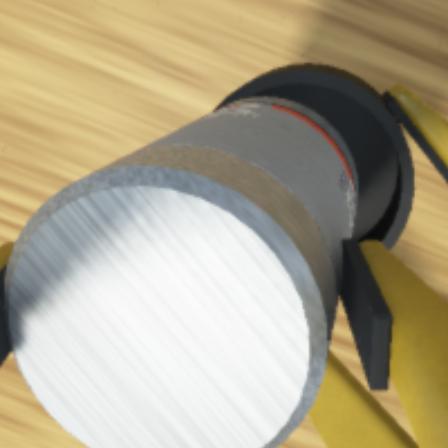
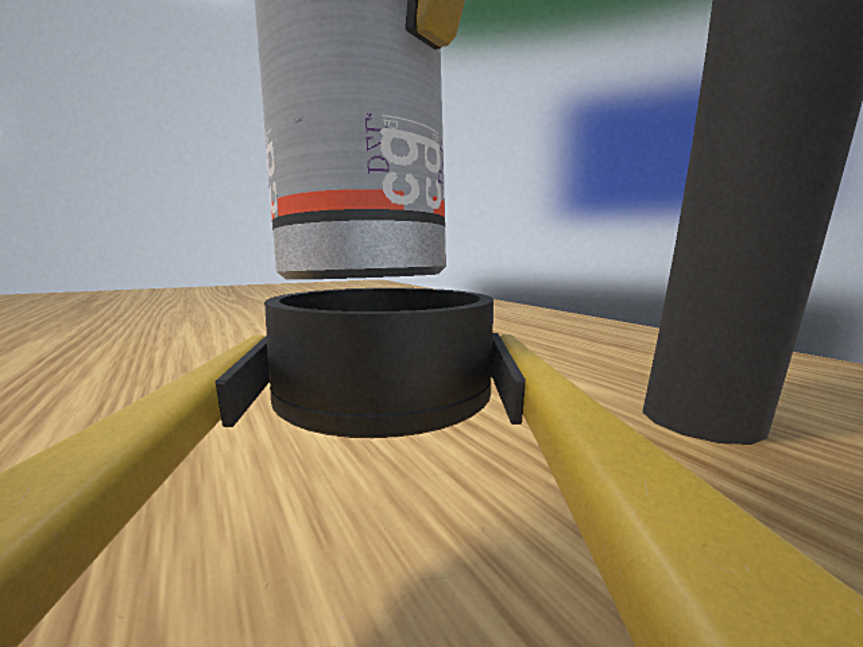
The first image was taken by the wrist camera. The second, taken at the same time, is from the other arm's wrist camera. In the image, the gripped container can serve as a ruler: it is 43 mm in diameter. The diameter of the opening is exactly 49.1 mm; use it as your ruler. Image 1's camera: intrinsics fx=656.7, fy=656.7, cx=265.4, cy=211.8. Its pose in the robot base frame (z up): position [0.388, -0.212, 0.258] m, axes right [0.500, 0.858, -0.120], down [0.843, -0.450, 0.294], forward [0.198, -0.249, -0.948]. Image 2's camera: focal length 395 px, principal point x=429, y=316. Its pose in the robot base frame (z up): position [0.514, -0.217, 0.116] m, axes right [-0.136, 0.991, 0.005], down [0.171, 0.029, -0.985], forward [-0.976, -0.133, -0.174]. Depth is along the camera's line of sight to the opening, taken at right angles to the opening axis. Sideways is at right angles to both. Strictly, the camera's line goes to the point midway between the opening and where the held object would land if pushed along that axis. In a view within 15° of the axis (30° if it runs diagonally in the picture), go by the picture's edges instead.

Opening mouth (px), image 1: x=299, y=185
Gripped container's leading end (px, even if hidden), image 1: x=267, y=187
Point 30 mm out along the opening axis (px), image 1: x=286, y=222
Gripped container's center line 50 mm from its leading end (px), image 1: x=212, y=259
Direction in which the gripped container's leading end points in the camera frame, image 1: [0.18, -0.27, 0.94]
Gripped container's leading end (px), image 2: x=364, y=276
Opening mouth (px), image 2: x=382, y=297
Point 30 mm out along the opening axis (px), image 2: x=380, y=172
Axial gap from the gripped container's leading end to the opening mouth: 4.9 mm
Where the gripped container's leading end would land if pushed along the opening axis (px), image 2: x=365, y=295
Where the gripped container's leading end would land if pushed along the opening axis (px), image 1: x=270, y=182

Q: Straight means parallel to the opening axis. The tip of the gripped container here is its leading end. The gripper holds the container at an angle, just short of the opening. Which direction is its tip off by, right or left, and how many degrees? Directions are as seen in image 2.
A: Right, 2 degrees

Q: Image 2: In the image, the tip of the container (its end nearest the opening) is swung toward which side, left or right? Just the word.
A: right

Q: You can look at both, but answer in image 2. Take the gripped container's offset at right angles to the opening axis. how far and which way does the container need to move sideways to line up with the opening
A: 4.6 mm right

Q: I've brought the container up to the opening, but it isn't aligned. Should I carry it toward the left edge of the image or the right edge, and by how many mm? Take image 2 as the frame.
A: The right edge, 4.6 mm

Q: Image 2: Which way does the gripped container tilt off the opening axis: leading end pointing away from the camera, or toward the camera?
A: Toward

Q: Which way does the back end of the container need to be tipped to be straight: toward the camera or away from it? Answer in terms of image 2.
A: The back end needs to be tipped toward the camera.

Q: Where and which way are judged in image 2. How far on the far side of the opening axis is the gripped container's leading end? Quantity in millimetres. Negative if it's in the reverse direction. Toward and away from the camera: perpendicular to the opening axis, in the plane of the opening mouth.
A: +5.6

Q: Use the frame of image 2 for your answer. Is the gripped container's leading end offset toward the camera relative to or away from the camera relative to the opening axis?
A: Away
